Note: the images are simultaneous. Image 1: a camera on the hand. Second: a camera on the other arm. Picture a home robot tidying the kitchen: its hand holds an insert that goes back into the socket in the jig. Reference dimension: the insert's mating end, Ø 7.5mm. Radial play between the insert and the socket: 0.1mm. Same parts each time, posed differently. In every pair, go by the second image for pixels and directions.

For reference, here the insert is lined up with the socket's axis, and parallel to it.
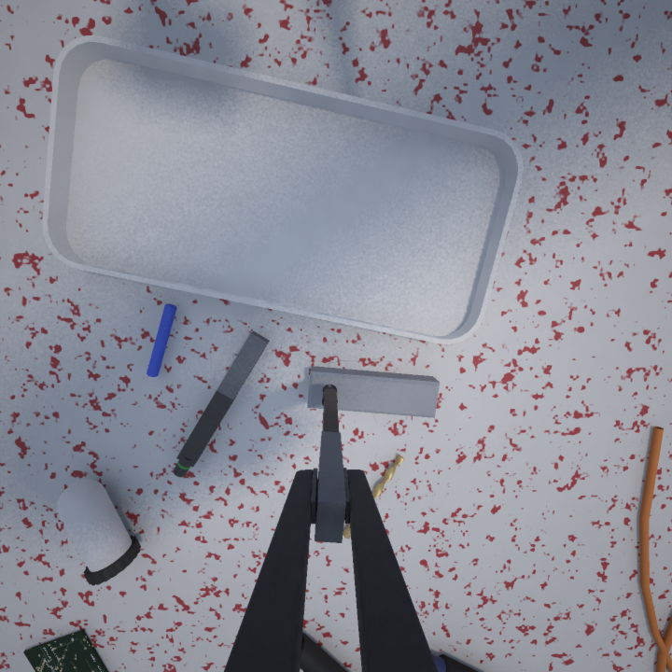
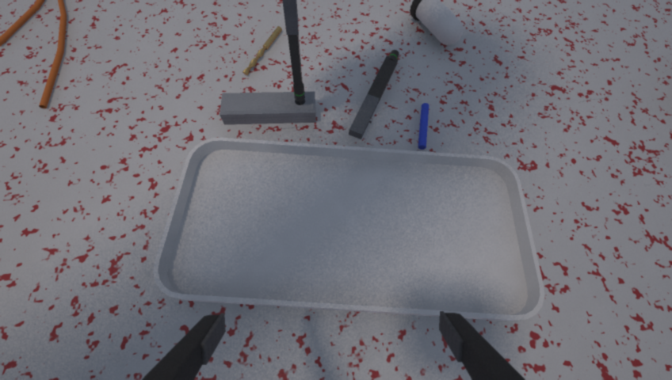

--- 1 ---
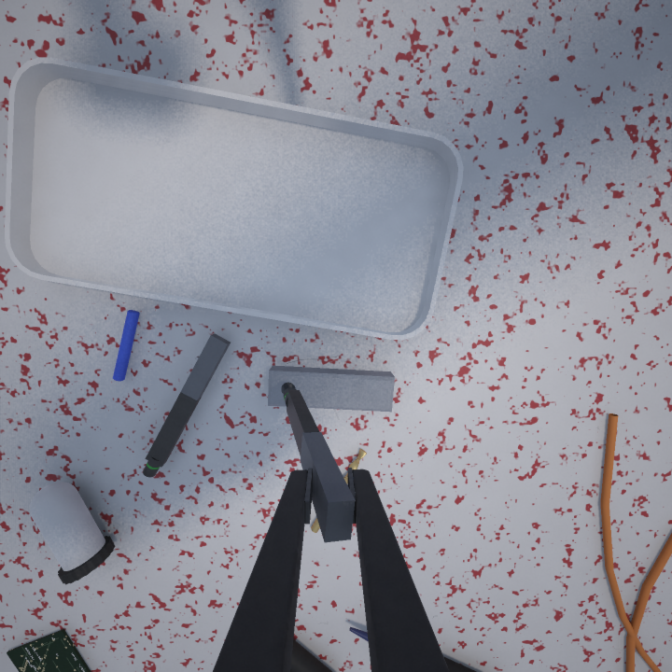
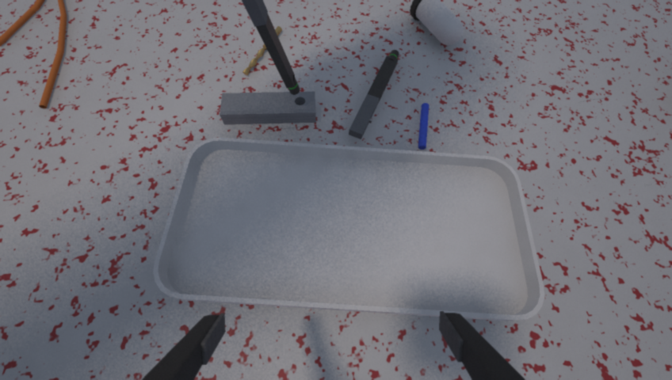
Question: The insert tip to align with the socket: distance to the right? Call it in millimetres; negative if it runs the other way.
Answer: 3
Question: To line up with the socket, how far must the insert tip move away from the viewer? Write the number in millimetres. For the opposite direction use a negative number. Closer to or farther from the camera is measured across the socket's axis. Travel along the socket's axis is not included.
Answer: 1
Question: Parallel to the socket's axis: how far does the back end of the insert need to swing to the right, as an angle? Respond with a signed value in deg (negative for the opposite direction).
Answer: 14
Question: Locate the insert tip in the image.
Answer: (295, 90)
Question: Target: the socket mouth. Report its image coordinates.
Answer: (300, 101)
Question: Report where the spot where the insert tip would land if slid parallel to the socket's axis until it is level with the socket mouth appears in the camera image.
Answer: (296, 102)
